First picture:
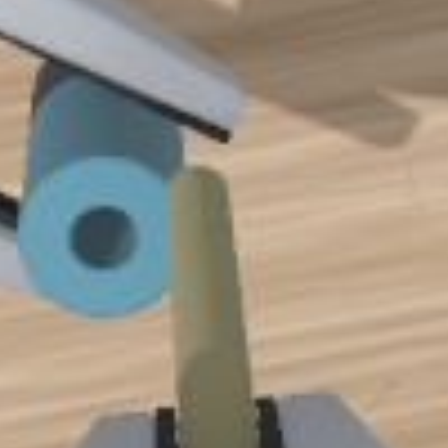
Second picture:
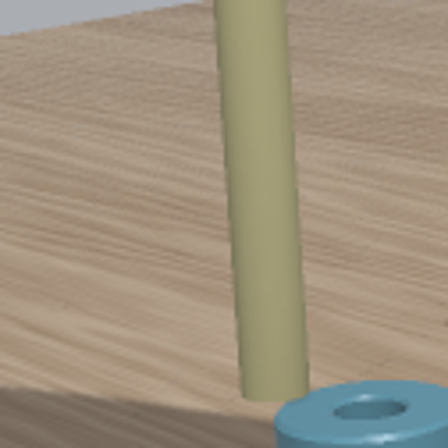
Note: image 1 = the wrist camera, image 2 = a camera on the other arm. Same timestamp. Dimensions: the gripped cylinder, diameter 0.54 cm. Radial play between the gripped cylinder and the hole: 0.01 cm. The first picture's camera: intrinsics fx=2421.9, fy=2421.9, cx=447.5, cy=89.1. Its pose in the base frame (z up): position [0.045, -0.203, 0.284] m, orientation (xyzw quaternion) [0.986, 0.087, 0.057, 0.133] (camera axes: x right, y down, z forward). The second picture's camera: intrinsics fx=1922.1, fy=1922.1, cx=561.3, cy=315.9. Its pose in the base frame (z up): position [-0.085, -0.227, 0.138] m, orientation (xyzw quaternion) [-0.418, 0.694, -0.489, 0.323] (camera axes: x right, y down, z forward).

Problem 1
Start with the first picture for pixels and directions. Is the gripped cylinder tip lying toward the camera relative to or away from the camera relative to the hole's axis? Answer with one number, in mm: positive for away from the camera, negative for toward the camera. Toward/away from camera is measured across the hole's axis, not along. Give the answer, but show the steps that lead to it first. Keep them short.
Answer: The first picture: leading end at (197,195), hole at (104,239)
The second picture: leading end at (275,392), hole at (369,407)
Let g be the gap along the axis, d the offset away from the first picture's camera, and s the offset to the right in the first picture
s ≈ 8.0 mm
In the first picture it looks -3.8 mm out along the axis: 0.35 g + 0.93 d - 0.05 s = -3.8
In the second picture it looks 1.7 mm out along the axis: 0.95 g + 0.15 d + 0.26 s = 1.7
Solving: g = 0.2 mm, d = -3.7 mm
Answer: -3.7
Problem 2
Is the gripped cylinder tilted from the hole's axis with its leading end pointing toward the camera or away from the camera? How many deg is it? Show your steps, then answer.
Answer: Leading end at (197,195)
30 mm back along its center line: (210,340)
If it were straight, that would be at (210,331)
The difference has a component of 8.7 px away from the camera
At about 12.53 px/mm, that's 8.7 / 12.53 = 0.7 mm
Its rear end leans asin(0.7 / 30) = 1° that way, so its leading end points toward the camera
Answer: 1 degree toward
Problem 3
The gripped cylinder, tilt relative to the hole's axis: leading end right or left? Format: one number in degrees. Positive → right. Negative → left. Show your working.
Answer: Leading end at (197,195)
30 mm back along its center line: (210,340)
If it were straight, that would be at (210,331)
The difference has a component of 0.6 px left
At about 13.61 px/mm, that's 0.6 / 13.61 = 0.0 mm
Its rear end leans asin(0.0 / 30) = 0° that way
Answer: 0
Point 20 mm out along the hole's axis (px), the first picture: (103,330)
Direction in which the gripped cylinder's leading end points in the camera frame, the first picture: [-0.13, -0.32, 0.94]
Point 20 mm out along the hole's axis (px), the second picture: (350,150)
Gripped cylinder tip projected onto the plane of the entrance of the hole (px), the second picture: (275,395)
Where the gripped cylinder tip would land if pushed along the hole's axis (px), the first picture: (197,194)
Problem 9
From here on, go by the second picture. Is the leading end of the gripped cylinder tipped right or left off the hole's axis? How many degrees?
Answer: 1 degree left
